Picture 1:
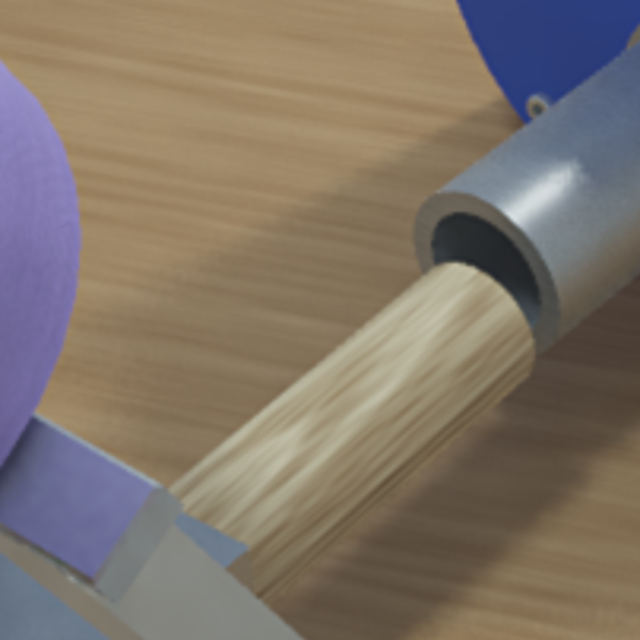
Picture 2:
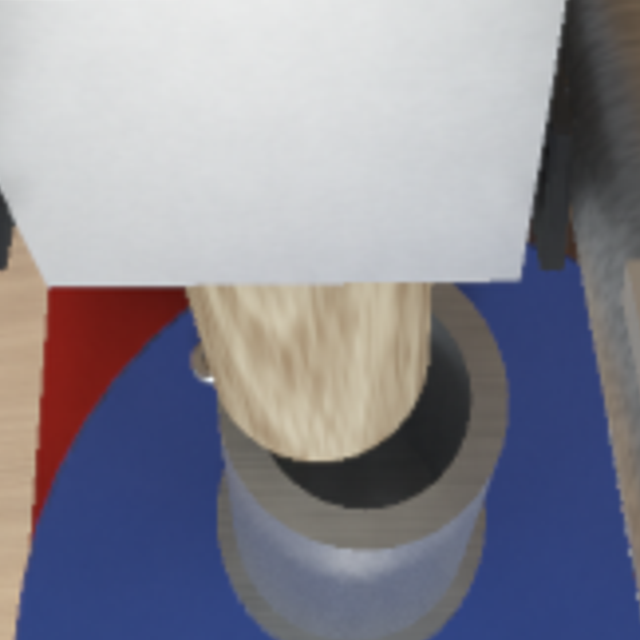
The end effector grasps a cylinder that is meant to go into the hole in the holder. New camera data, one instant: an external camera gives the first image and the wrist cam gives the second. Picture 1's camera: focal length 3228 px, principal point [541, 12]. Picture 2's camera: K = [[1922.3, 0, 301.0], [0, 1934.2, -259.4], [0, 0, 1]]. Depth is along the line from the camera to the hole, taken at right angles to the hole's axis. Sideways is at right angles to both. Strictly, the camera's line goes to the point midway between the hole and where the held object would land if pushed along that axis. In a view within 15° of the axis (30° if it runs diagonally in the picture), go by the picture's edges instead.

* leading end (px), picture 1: [477, 324]
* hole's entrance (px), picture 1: [485, 274]
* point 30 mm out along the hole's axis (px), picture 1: [345, 384]
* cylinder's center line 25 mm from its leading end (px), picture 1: [365, 421]
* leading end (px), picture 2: [318, 346]
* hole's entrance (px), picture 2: [362, 394]
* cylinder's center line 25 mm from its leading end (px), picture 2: [307, 258]
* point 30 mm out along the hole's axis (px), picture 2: [372, 296]
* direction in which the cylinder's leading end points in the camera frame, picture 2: [0.04, 0.55, 0.84]
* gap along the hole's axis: 6.9 mm
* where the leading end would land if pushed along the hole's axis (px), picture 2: [318, 367]
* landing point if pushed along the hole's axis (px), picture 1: [508, 299]

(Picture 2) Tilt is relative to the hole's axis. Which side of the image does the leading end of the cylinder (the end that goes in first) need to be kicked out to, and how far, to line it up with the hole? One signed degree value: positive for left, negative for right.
2°

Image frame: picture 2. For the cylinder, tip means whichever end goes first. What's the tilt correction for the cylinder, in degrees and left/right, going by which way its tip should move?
2° left

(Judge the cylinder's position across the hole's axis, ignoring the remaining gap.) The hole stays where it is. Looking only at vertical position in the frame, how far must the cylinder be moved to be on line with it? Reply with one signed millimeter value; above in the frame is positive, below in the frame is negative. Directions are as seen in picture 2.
-2.5 mm

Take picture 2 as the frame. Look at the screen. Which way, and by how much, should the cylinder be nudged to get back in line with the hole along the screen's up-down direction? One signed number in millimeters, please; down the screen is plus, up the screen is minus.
+2.5 mm

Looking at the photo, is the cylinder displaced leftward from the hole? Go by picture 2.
Yes

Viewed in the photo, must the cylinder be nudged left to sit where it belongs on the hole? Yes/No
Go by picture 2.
No

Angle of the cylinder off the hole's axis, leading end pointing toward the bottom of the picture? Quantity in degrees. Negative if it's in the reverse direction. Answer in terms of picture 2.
0
